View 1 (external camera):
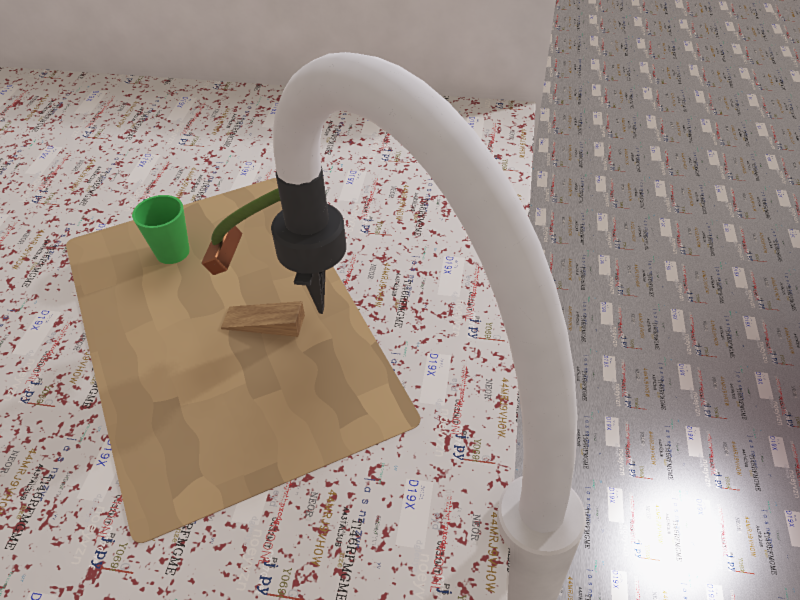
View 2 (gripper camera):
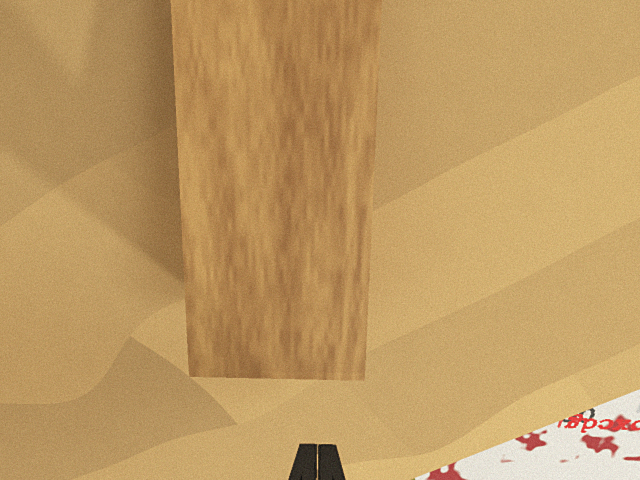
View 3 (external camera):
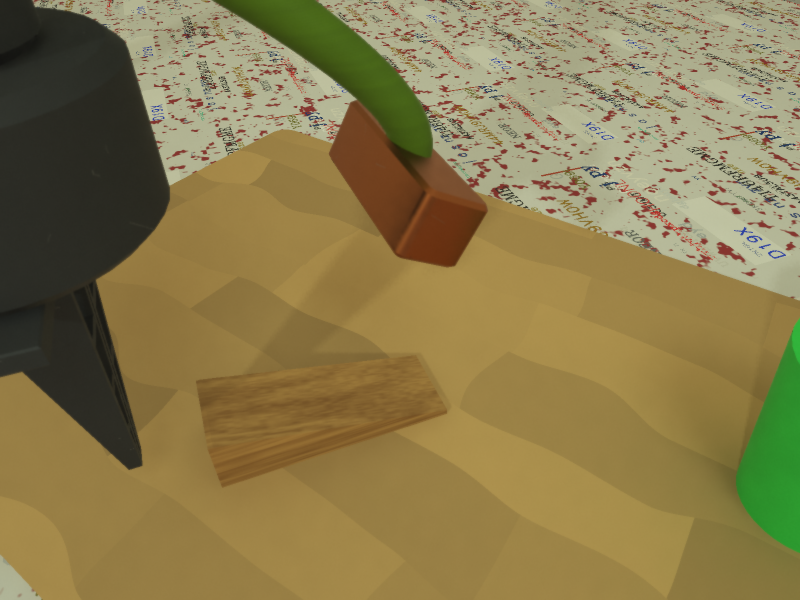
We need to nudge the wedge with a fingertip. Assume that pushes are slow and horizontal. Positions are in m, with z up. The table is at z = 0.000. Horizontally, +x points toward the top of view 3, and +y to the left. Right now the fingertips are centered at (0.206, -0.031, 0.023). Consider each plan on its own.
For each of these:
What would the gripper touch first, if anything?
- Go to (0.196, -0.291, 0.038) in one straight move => The wedge
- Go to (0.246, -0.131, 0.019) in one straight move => The wedge
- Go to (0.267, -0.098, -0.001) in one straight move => The wedge
